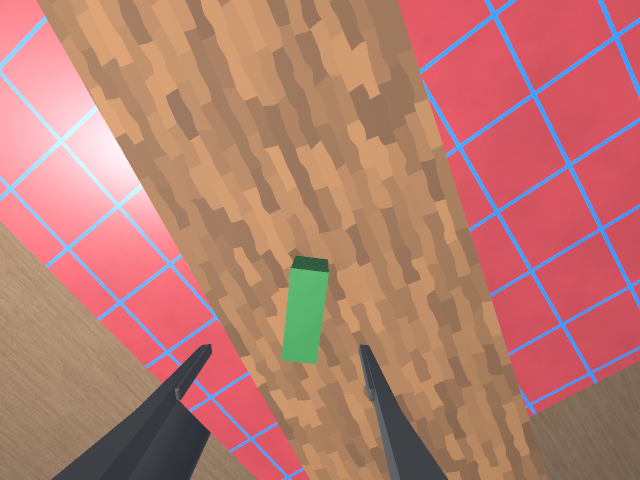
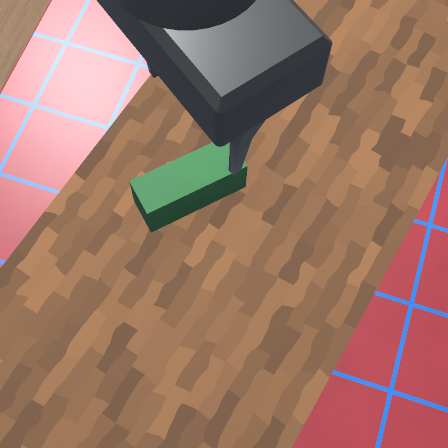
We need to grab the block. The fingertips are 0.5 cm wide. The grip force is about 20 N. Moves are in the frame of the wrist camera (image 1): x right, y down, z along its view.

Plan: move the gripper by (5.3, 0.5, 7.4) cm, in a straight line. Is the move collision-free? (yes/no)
no

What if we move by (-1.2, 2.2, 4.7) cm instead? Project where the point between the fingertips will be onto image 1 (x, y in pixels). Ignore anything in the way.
(277, 350)

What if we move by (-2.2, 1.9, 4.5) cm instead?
(262, 347)

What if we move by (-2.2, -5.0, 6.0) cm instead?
(266, 245)

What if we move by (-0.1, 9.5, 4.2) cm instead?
(292, 462)

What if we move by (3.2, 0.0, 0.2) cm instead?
(347, 347)

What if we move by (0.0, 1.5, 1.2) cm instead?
(288, 366)

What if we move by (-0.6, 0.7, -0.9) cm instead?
(269, 370)

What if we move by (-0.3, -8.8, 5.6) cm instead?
(292, 193)
